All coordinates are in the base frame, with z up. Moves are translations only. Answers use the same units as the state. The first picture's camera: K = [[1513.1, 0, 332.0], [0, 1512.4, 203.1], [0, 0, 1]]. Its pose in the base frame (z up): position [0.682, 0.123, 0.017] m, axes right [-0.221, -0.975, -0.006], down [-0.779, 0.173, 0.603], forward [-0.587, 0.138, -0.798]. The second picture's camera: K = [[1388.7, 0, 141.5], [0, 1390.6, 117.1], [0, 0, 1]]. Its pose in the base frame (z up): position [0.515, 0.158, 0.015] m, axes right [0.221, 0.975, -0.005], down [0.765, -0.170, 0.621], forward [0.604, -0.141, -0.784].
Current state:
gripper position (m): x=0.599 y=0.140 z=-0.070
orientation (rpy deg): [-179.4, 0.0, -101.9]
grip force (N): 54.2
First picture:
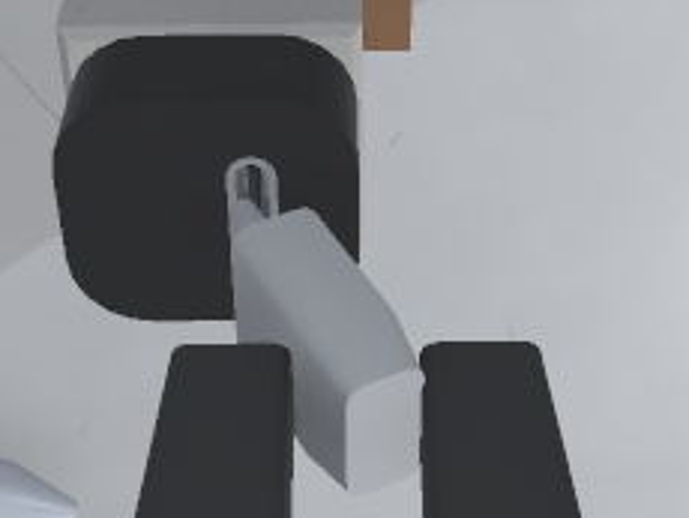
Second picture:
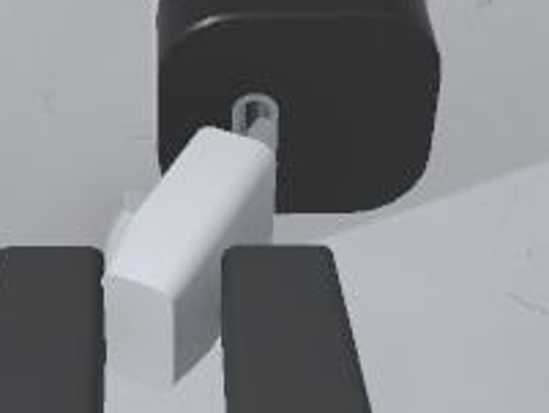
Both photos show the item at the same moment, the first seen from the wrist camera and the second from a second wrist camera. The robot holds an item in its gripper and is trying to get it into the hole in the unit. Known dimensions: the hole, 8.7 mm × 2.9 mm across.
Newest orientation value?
[-179.4, 0.0, -101.9]
